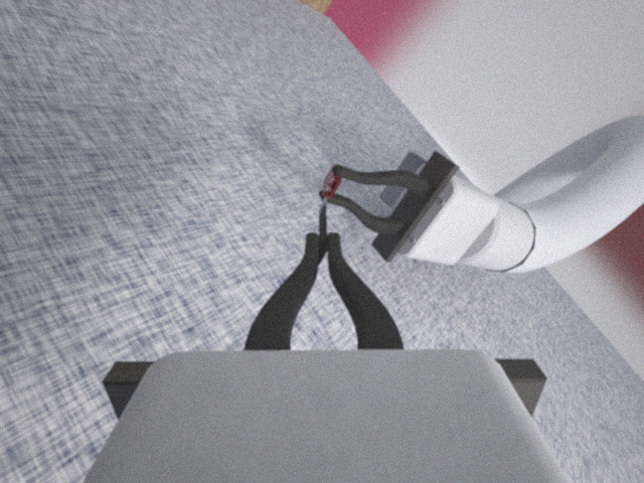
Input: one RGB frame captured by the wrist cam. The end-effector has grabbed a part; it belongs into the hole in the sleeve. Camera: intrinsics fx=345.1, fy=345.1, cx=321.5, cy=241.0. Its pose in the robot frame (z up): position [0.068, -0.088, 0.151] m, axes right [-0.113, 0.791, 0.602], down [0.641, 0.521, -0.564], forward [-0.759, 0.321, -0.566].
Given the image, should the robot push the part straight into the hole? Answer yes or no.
No. Swing the part's back end 2° left, pivoting on its tip. Twist it 4° clockwise, as seen from its back end. Shift the part 4.3 mm right and 1.7 mm to the near side. Then push it straight in.
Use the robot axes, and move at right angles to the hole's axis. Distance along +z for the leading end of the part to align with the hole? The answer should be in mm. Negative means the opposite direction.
3.7
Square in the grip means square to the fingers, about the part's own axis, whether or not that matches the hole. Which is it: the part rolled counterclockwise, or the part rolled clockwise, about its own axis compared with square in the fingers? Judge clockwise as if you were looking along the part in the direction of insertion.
clockwise
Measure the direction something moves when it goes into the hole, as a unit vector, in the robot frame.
[-0.96, 0.10, -0.25]
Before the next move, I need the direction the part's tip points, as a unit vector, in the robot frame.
[-0.97, 0.05, -0.25]
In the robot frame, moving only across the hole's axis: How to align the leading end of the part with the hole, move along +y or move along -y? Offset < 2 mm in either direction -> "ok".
+y
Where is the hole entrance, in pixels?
(331, 188)
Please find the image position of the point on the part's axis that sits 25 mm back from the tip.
(322, 222)
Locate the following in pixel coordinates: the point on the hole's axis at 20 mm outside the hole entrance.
(331, 199)
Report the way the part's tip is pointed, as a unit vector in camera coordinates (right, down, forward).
[0.00, -0.45, 0.89]
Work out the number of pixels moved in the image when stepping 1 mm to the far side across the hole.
1.7
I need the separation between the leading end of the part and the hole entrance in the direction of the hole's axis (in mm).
22.1
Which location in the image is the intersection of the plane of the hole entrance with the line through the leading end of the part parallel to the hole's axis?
(324, 190)
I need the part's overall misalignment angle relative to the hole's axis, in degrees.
3
